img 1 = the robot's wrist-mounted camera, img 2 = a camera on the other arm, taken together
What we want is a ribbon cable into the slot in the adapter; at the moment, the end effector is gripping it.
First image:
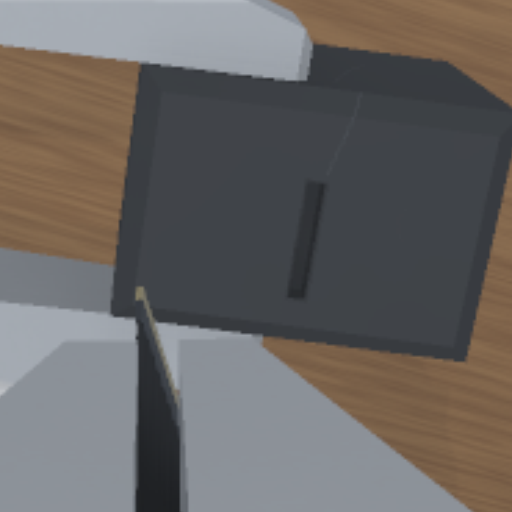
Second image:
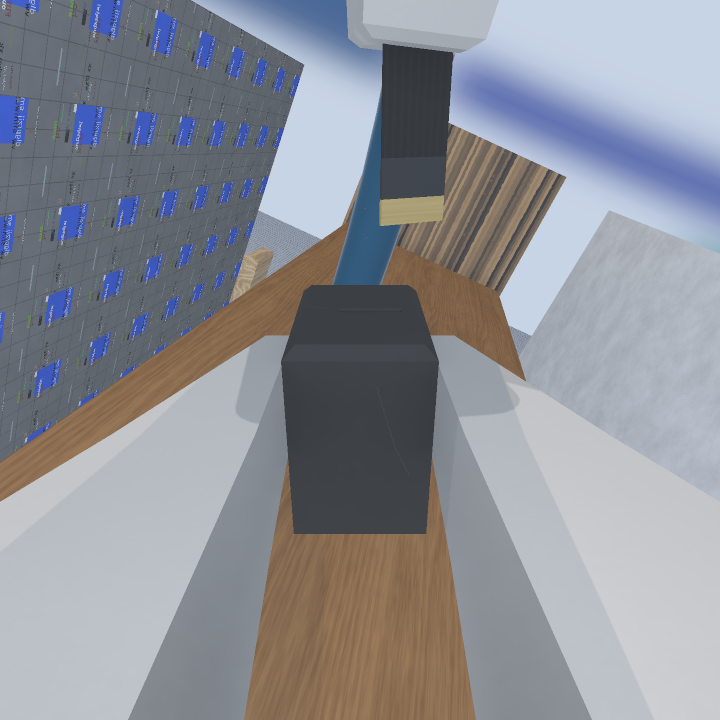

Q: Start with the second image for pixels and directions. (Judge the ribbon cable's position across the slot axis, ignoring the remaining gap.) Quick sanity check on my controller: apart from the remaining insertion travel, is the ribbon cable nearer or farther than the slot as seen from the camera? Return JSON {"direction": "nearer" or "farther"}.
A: {"direction": "nearer"}
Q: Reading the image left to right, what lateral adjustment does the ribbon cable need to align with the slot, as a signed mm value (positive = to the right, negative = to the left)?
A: -7.2 mm
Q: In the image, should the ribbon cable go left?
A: Yes
